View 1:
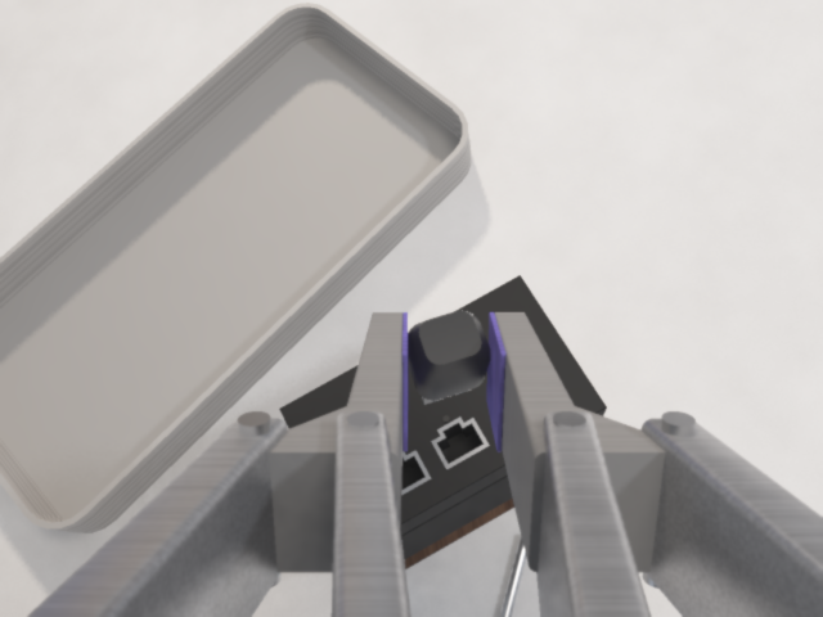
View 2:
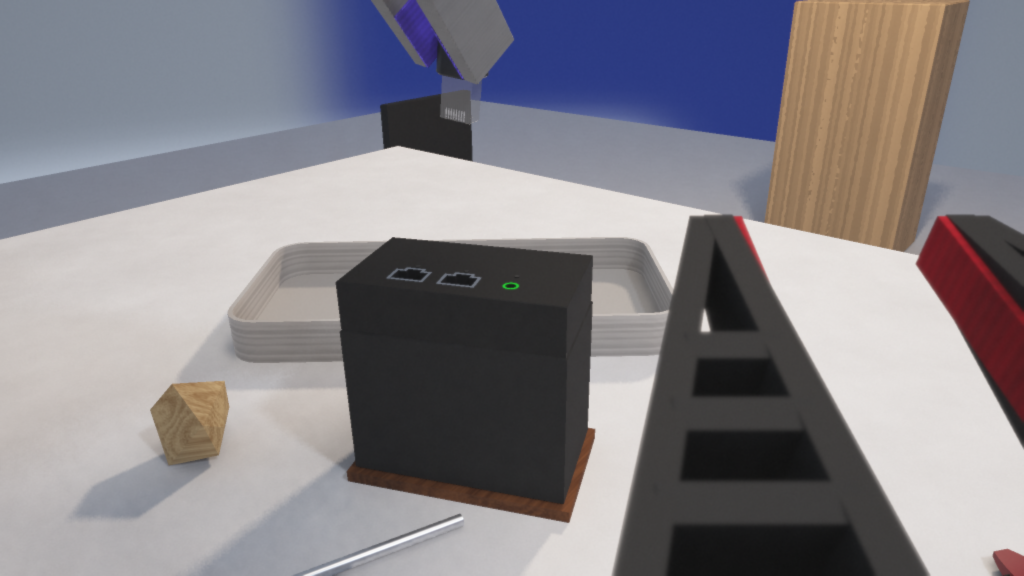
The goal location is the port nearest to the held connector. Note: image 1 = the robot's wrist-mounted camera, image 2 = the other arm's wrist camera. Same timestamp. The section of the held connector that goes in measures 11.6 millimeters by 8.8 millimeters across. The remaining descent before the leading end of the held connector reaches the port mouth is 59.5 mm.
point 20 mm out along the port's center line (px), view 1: (454,430)
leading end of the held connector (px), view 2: (459,119)
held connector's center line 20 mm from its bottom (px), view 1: (447,359)
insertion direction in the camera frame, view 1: [0.13, 0.34, 0.93]
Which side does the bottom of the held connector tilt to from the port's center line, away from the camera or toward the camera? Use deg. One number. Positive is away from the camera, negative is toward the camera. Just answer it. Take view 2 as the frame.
5
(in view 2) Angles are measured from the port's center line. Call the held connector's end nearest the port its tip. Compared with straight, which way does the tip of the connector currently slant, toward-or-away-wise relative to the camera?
Away from the camera
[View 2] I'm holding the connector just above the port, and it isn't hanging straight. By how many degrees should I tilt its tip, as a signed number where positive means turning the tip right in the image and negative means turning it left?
6°
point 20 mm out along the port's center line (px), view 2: (456,229)
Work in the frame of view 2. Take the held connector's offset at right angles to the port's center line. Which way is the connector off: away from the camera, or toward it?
away
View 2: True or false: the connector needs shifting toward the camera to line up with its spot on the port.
True
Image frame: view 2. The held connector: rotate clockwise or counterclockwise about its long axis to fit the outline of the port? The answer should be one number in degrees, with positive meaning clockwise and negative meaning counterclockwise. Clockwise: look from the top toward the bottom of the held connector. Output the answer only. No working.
-10
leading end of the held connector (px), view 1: (443,384)
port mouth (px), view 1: (460,443)
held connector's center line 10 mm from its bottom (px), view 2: (461,89)
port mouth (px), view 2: (458,280)
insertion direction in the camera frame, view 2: [0.01, 0.91, 0.41]
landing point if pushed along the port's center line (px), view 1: (461,433)
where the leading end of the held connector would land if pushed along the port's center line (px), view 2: (466,278)
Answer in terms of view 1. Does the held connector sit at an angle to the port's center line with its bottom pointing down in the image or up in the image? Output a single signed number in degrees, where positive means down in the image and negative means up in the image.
1
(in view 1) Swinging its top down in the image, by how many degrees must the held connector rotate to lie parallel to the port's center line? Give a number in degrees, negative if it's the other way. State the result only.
1
